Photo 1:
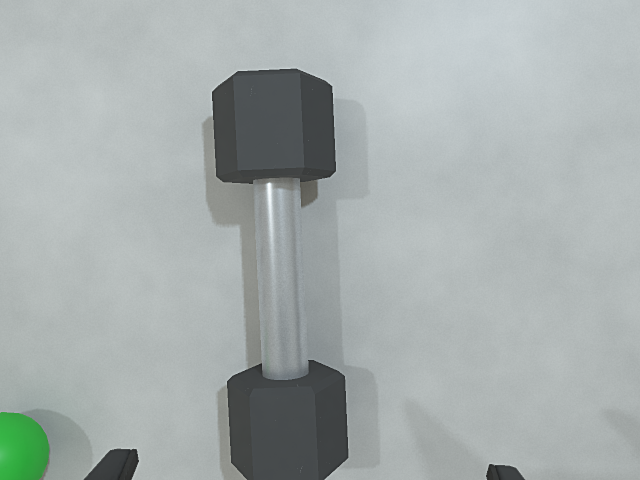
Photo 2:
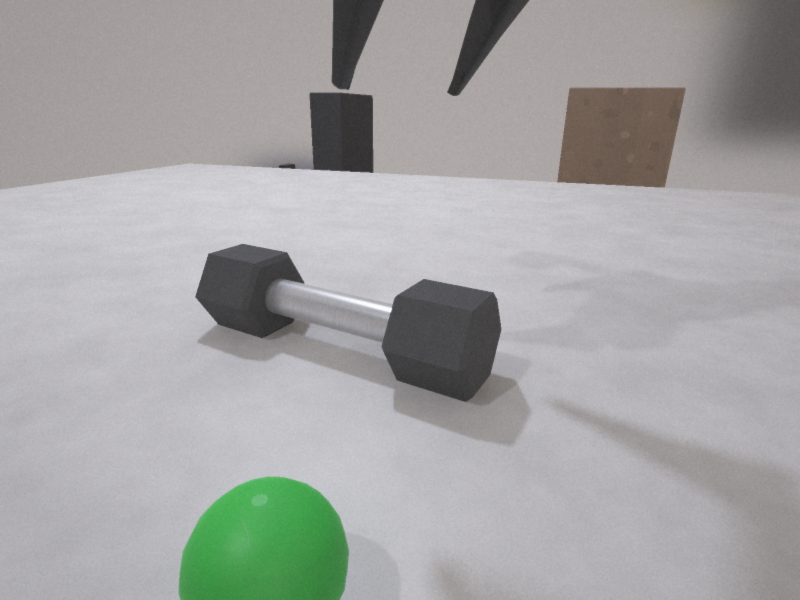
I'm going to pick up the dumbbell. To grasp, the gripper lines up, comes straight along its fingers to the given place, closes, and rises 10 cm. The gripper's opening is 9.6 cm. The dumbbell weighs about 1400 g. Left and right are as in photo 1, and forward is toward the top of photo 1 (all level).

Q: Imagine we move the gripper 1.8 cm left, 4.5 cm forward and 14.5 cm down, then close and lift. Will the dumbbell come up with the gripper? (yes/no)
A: yes

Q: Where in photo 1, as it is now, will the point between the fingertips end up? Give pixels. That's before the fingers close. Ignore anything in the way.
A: [284, 259]
